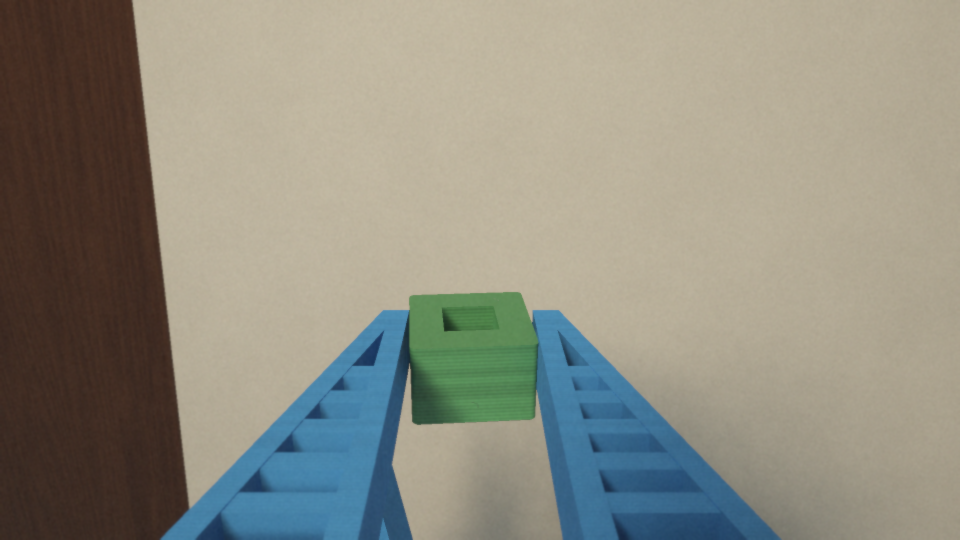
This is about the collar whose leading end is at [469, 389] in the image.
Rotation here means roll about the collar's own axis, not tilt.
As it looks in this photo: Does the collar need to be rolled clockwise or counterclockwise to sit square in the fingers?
Clockwise
